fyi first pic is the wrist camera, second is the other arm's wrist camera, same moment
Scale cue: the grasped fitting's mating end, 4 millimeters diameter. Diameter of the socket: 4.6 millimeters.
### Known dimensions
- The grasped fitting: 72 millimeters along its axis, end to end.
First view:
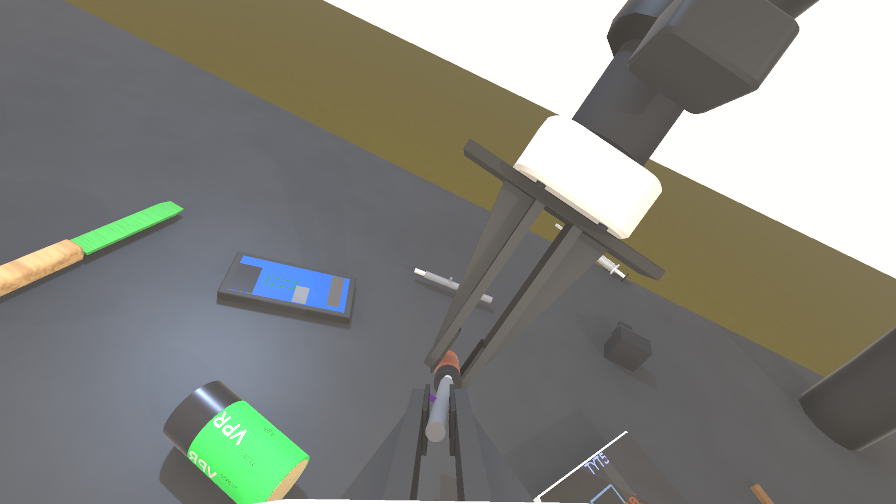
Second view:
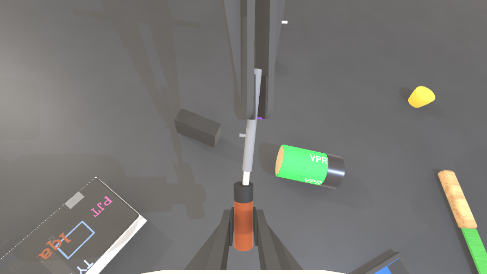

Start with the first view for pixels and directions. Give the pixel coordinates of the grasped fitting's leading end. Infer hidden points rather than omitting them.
[447, 379]
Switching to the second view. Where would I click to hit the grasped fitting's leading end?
[245, 184]
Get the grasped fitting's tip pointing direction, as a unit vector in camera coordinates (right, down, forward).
[-0.09, 0.98, 0.15]
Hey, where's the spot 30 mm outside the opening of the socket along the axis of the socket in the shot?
[243, 138]
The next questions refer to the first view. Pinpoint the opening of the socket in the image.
[447, 384]
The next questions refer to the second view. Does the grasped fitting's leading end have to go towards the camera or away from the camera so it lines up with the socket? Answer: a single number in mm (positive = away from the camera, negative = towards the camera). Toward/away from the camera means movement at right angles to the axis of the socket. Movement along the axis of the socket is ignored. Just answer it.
2
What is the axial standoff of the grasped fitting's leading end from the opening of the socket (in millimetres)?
0
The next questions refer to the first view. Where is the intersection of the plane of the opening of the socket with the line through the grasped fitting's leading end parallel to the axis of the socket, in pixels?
[447, 379]
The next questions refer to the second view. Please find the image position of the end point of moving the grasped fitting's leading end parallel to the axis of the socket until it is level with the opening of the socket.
[245, 184]
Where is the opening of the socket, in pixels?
[243, 183]
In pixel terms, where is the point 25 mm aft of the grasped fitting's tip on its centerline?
[249, 146]
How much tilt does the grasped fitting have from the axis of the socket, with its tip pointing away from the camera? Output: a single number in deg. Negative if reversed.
2
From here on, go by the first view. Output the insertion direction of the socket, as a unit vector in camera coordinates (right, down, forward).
[-0.01, 0.01, 1.00]
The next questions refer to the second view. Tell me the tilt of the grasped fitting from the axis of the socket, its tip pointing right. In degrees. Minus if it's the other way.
-5
